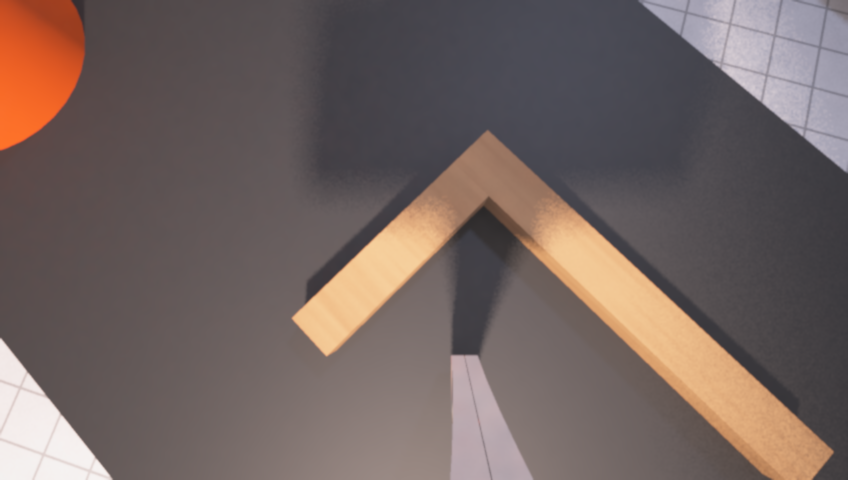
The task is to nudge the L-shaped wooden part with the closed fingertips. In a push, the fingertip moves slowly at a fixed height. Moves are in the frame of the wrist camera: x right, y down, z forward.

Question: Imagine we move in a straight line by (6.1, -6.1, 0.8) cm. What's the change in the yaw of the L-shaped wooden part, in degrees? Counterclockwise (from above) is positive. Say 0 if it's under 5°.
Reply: 0

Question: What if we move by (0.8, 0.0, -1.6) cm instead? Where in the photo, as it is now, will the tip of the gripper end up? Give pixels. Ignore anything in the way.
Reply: (501, 394)

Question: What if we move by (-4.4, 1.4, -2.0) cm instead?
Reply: (290, 459)

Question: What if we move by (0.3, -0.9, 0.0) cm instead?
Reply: (472, 342)

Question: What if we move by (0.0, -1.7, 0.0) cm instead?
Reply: (463, 314)

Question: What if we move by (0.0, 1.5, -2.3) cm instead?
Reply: (473, 469)
